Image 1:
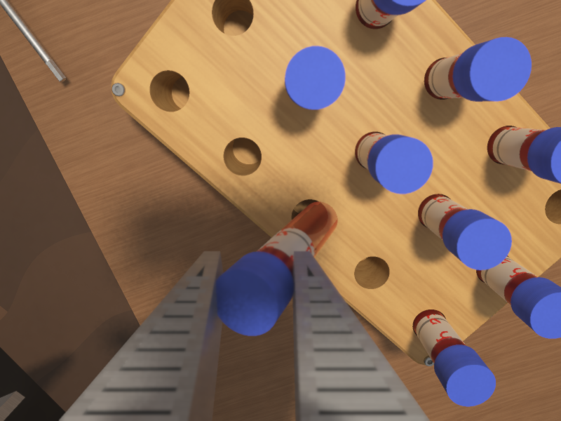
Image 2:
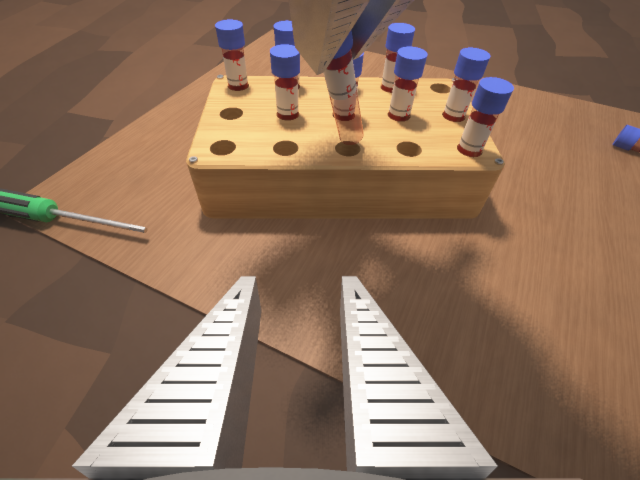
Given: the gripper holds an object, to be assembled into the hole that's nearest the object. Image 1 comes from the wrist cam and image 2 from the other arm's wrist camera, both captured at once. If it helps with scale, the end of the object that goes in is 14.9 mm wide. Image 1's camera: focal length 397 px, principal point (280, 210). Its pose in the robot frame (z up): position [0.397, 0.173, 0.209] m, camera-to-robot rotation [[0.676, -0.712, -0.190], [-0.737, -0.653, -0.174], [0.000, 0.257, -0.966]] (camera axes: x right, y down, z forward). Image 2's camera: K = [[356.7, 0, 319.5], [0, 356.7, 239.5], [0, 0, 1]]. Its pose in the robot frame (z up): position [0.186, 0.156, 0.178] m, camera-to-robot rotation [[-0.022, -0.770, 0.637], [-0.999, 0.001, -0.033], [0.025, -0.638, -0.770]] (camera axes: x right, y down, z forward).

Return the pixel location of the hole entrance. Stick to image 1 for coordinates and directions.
(309, 217)
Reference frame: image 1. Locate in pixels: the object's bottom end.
(320, 218)
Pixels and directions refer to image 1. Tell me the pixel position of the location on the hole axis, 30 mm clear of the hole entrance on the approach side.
(315, 240)
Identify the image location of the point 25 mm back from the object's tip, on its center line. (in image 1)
(303, 237)
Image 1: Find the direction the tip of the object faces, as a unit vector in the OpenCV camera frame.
[0.34, -0.26, 0.90]
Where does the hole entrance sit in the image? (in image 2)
(347, 148)
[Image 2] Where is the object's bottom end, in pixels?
(351, 136)
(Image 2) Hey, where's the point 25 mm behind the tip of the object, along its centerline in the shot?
(345, 106)
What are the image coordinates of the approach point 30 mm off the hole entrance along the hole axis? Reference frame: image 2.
(352, 103)
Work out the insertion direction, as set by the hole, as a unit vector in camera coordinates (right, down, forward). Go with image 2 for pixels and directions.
[-0.02, 0.64, 0.77]
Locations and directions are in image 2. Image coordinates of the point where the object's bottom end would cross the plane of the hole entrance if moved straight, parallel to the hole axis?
(350, 145)
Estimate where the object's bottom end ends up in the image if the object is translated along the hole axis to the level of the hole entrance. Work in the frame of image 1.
(319, 214)
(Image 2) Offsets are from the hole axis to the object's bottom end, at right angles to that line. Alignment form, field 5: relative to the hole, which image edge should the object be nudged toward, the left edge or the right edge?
Left edge
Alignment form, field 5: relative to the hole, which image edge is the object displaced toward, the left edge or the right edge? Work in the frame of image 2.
Right edge
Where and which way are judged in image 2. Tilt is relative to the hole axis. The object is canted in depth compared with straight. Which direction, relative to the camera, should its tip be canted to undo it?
Toward the camera
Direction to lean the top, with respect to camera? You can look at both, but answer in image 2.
Away from the camera.
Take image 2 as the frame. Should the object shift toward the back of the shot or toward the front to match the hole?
Toward the front
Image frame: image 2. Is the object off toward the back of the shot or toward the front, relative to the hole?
Toward the back
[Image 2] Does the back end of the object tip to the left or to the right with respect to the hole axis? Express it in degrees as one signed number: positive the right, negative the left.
-12
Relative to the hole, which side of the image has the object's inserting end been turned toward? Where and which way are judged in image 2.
Right
